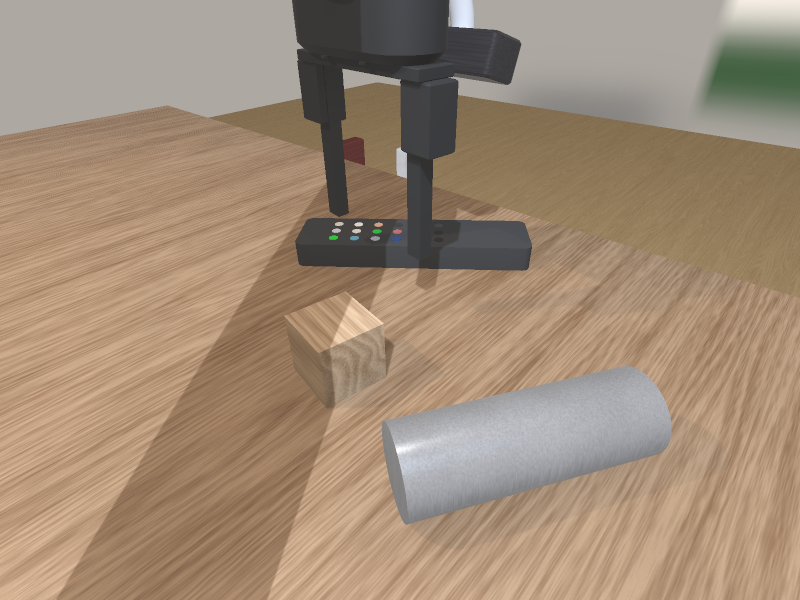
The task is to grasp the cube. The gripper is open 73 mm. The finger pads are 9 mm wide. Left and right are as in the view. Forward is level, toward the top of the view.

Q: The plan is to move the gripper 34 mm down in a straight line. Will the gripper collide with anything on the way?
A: Yes
